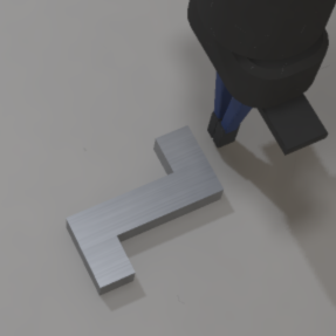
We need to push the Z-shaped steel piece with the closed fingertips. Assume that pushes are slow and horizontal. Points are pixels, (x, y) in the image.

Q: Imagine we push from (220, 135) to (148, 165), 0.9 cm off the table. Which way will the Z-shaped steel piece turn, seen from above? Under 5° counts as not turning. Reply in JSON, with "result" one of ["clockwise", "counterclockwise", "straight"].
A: {"result": "counterclockwise"}
